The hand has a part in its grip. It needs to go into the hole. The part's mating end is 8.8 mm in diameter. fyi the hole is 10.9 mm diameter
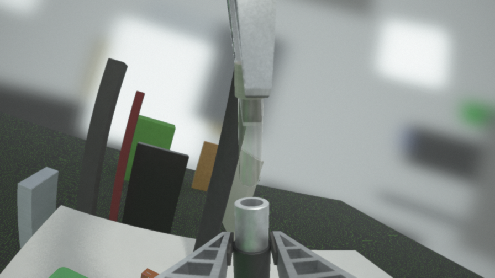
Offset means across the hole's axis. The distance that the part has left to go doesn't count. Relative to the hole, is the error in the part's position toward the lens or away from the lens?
Toward the lens

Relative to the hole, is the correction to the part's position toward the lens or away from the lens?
Away from the lens

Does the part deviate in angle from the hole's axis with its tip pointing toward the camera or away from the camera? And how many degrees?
away, 21°

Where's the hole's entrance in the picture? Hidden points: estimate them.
(251, 202)

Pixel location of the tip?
(249, 184)

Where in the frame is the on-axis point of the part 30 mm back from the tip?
(250, 116)

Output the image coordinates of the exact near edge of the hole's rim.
(251, 206)

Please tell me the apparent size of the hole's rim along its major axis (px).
23 px

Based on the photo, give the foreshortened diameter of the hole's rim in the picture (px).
8 px

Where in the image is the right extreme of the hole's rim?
(263, 202)

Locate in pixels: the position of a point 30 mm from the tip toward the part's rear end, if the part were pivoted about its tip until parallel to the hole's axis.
(249, 111)

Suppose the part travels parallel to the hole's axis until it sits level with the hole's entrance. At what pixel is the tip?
(249, 211)

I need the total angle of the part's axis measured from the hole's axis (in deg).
21°
